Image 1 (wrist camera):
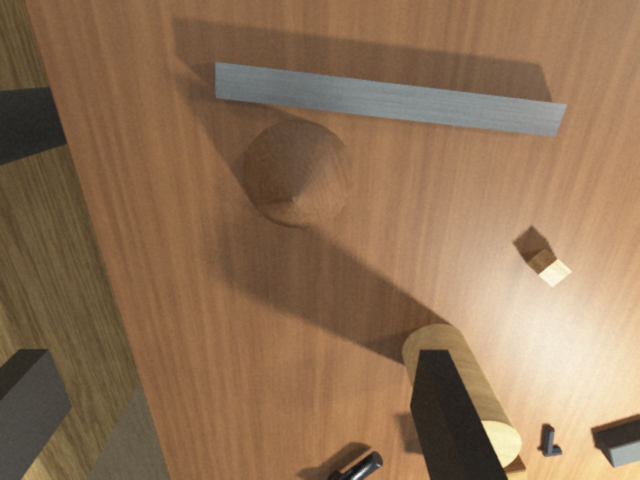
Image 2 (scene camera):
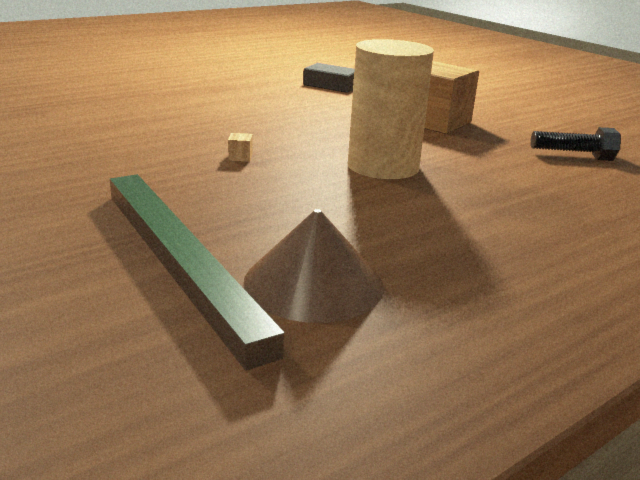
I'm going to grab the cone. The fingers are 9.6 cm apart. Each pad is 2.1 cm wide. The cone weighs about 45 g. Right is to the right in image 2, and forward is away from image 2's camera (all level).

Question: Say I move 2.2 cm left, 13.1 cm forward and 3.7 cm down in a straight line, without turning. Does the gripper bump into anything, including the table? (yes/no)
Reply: no
